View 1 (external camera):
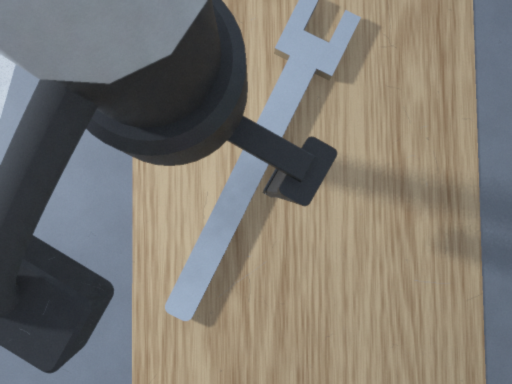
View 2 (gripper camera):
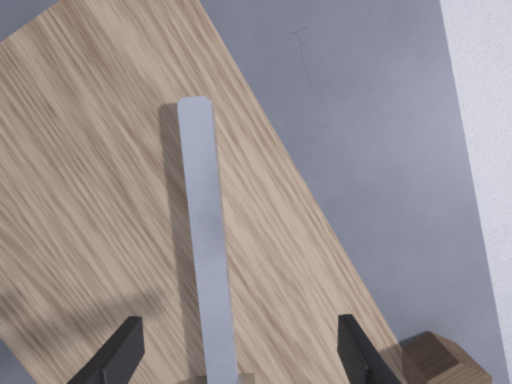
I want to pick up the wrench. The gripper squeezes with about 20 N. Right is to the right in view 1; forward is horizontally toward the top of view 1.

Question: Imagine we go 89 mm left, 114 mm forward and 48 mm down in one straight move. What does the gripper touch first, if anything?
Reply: Nothing
